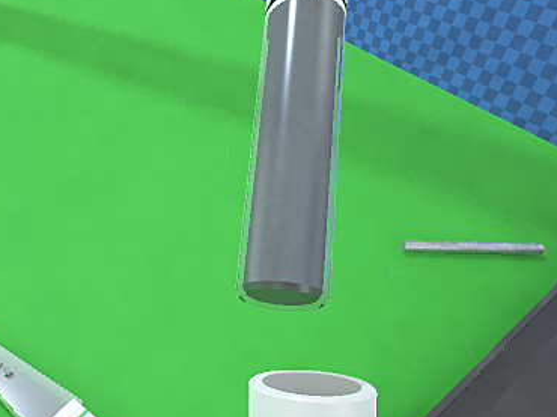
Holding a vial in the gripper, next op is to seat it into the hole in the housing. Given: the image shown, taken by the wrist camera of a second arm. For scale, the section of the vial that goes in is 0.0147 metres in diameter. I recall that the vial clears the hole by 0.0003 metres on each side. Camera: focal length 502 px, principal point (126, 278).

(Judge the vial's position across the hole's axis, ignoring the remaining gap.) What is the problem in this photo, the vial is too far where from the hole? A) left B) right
A
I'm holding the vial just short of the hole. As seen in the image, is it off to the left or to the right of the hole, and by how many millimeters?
To the left, 4.6 mm
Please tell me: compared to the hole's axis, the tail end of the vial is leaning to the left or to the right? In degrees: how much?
4 deg right
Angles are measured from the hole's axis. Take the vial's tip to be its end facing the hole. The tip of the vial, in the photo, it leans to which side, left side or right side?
left
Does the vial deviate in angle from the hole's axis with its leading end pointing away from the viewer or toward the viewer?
Toward
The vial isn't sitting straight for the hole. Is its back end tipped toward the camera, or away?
Away
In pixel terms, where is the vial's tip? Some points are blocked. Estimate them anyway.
(280, 300)
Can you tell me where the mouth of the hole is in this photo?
(310, 383)
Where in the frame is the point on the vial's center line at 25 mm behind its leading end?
(292, 164)
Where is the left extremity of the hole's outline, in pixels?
(261, 379)
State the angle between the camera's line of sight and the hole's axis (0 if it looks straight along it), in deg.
76
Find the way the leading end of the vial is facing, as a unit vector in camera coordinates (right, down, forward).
[-0.16, 0.95, -0.27]
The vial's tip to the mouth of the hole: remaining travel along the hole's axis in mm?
13.5 mm
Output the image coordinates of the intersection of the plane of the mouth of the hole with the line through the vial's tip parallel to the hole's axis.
(280, 383)
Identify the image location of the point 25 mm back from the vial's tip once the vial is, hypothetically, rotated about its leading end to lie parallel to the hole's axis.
(281, 144)
